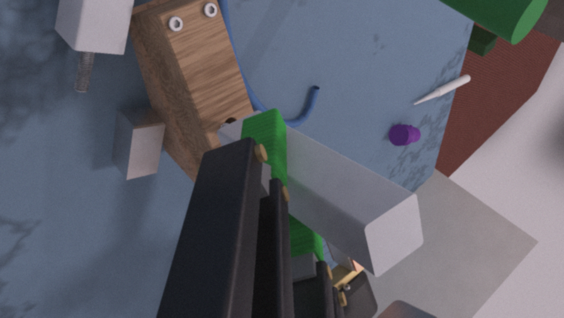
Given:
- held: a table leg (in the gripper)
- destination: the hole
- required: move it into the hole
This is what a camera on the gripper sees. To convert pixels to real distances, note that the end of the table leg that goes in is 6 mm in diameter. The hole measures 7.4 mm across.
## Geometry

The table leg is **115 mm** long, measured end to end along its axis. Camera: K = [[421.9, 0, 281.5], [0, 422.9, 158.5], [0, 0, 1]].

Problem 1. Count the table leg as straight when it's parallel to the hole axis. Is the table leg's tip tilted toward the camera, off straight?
No.
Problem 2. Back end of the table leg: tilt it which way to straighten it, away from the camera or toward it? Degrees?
Away from the camera, 5.4°
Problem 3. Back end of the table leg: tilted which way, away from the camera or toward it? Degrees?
Toward the camera, 5.4°
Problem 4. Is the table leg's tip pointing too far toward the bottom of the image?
No
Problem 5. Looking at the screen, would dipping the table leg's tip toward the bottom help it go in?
Yes
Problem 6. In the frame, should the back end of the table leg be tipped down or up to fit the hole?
up
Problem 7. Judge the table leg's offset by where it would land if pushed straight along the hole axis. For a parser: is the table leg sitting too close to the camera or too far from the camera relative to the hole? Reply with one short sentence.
It is too close to the camera.
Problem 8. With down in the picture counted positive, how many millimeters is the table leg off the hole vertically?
2.7 mm
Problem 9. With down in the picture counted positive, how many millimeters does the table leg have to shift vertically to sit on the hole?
-2.7 mm
